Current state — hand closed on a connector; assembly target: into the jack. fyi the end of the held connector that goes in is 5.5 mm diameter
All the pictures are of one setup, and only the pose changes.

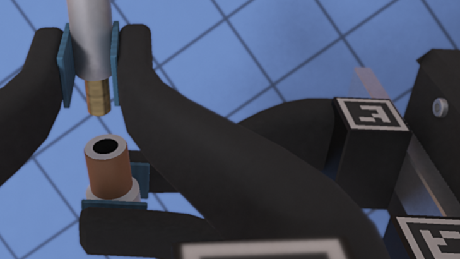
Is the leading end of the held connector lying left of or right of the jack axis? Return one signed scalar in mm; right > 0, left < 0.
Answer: -0.1
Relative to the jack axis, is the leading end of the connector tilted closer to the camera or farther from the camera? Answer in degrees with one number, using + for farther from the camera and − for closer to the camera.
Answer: 2
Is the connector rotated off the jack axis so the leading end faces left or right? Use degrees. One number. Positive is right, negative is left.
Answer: -3
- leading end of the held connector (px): [99, 112]

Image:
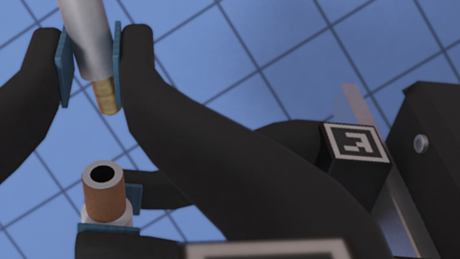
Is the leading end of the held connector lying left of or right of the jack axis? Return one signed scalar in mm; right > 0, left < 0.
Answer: 3.8
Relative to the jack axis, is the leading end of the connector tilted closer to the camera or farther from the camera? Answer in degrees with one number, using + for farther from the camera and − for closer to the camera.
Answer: -4
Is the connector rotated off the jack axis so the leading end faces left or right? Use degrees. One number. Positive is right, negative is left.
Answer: 9
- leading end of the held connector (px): [111, 110]

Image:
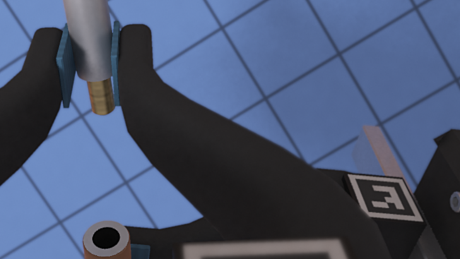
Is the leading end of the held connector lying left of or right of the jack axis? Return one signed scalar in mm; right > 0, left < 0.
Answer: 2.1
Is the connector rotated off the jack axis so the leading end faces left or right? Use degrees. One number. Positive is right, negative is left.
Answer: 4
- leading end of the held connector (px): [103, 110]

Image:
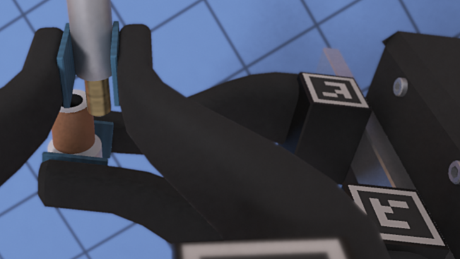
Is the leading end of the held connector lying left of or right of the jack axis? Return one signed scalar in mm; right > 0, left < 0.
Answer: 6.6
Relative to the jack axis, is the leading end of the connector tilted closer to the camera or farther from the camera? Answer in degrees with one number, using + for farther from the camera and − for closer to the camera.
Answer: 0
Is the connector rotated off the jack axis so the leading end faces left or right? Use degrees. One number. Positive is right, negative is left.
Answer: 2
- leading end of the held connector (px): [99, 112]

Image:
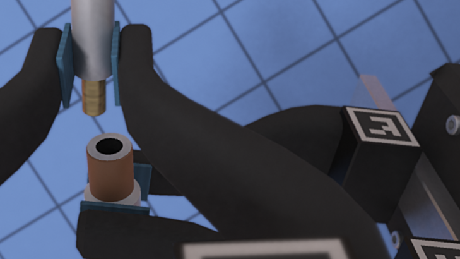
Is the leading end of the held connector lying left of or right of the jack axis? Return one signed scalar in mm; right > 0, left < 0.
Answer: -2.8
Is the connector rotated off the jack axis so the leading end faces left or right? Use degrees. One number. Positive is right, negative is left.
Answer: -3
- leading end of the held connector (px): [94, 112]

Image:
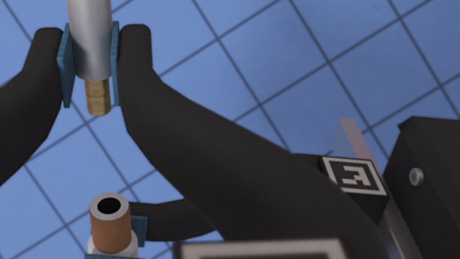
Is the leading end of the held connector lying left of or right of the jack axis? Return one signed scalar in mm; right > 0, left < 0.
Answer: 0.0
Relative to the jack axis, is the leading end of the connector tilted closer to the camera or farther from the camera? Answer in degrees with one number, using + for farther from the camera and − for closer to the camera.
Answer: 0
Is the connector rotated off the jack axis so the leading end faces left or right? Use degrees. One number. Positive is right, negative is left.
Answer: 0
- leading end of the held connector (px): [99, 112]

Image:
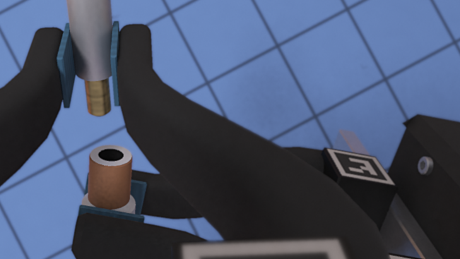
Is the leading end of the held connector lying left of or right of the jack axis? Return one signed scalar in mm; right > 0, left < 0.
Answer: -3.1
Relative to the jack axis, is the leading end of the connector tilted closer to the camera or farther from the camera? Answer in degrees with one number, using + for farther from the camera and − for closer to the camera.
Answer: 9
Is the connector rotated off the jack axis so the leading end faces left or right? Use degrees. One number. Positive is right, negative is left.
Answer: 6
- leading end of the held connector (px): [99, 112]

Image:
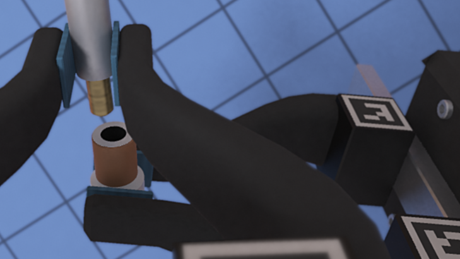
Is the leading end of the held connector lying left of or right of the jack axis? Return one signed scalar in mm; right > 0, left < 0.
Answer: -2.1
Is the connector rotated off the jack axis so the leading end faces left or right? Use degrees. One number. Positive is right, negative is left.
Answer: 2
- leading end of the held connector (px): [102, 111]
